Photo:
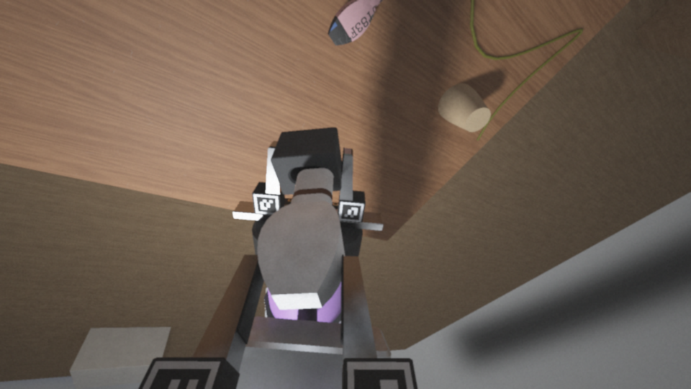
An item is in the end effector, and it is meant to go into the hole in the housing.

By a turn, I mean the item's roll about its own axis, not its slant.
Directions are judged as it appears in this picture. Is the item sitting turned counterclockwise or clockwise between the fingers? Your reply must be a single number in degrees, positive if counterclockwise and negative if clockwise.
7
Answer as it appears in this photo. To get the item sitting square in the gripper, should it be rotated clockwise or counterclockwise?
clockwise
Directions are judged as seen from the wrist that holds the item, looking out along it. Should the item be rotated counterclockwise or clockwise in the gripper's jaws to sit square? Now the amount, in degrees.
7° clockwise
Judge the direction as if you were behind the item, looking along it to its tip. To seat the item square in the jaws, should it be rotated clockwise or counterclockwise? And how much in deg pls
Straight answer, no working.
7° clockwise
